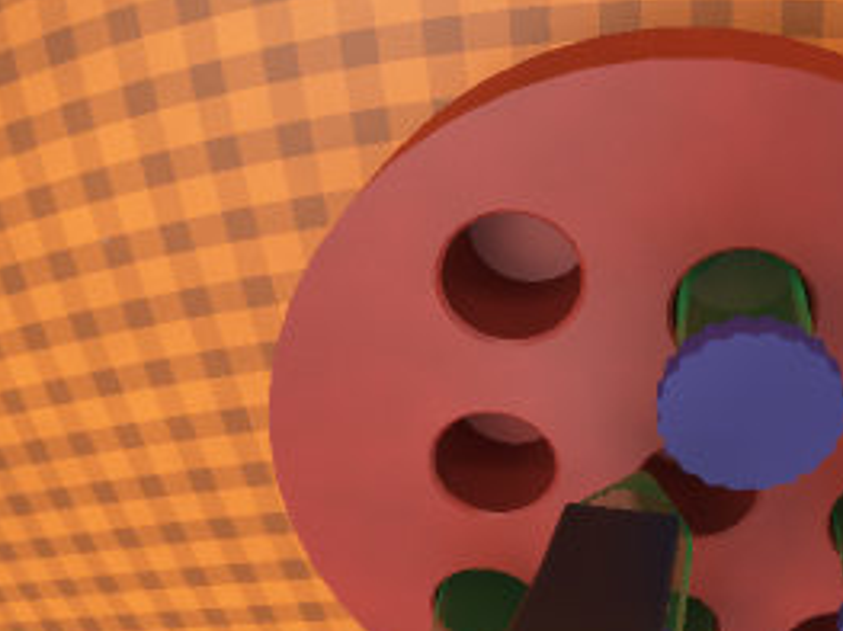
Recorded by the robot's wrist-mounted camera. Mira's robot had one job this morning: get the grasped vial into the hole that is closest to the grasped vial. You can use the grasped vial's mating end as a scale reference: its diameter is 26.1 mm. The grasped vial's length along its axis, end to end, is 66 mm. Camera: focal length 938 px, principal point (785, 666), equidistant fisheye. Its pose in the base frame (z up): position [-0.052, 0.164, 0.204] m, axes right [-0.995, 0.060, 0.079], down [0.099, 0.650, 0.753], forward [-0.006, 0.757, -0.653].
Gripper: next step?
Tilt the grasped vial's back end 5° right and 7° farther from the camera, pivoting on its leading end. Shift the grasped vial 12.3 mm right and 10.2 mm farther from the camera. Then slide it straight in.

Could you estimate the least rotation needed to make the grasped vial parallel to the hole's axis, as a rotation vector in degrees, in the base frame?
[-7, -4, 0]

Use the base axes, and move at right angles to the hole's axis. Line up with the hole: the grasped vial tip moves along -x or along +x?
-x

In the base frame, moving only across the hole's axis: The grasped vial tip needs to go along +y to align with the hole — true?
yes

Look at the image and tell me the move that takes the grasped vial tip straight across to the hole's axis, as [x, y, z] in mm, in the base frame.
[-10.6, 12.0, 0.0]

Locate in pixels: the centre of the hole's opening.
(696, 493)

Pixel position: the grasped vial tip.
(641, 484)

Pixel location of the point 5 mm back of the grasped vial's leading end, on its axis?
(638, 496)

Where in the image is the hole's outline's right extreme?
(758, 494)

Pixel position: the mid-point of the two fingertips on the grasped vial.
(615, 629)

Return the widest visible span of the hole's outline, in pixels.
123

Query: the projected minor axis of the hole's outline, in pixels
96

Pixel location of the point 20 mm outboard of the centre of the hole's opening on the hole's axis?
(697, 551)

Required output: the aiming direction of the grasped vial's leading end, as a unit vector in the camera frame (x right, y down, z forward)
[0.00, -0.67, 0.74]

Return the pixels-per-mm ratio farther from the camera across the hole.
3.4

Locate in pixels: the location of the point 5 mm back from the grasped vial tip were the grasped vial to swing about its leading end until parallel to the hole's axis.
(640, 498)

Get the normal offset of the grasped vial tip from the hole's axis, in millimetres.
16.0
